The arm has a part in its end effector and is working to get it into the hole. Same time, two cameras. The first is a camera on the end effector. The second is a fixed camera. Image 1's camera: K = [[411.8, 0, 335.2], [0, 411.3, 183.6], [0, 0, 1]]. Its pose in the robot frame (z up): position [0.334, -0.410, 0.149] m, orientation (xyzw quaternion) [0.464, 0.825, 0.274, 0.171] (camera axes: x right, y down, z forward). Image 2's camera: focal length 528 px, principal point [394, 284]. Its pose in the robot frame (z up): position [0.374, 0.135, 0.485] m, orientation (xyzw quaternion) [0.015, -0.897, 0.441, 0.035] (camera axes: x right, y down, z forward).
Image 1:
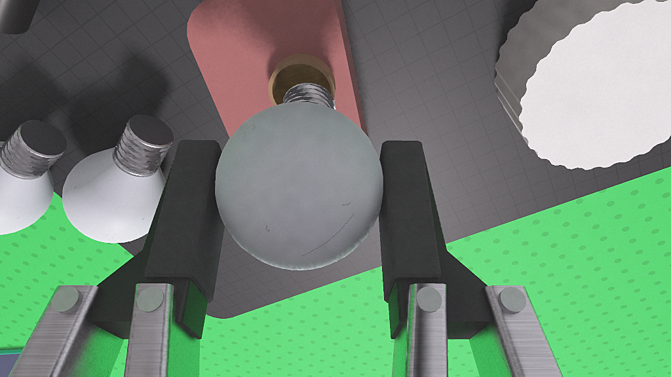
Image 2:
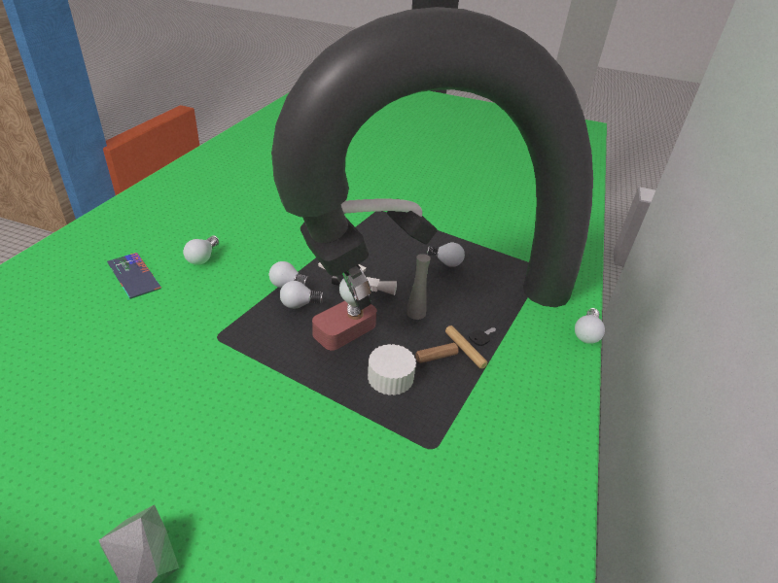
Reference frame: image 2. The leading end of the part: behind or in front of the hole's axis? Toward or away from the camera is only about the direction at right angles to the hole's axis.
in front

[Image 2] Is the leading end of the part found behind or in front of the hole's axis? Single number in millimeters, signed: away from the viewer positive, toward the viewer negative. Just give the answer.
-4

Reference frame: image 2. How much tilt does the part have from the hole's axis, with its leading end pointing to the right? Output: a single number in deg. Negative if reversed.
0

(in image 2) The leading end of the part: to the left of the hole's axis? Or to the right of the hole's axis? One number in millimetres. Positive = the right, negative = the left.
-2

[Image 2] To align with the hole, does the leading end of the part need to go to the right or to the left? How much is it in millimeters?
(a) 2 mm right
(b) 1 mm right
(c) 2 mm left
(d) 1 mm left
a

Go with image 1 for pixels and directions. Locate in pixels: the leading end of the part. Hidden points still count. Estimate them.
[308, 106]

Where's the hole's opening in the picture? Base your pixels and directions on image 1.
[301, 92]

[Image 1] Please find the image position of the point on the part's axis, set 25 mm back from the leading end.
[304, 151]

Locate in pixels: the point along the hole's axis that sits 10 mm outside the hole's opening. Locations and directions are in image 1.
[298, 107]

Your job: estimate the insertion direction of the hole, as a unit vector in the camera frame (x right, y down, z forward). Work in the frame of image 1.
[0.03, -0.61, 0.79]

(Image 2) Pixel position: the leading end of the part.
[354, 311]

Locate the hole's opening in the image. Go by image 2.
[355, 311]

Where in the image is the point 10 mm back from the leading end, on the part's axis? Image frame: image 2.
[354, 306]

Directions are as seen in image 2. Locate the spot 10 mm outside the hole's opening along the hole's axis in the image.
[355, 305]

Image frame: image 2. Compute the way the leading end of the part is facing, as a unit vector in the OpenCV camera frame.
[-0.08, 0.77, 0.64]

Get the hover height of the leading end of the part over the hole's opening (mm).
3 mm

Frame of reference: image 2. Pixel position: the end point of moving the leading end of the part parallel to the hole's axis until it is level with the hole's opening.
[353, 313]

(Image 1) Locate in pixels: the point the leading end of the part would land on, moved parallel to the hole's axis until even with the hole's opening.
[309, 102]

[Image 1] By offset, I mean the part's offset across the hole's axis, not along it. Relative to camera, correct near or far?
Near

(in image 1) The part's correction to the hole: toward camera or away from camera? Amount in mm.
Toward camera, 3 mm.

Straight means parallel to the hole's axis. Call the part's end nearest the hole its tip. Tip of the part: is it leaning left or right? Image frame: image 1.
Left.

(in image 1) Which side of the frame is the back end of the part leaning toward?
Right
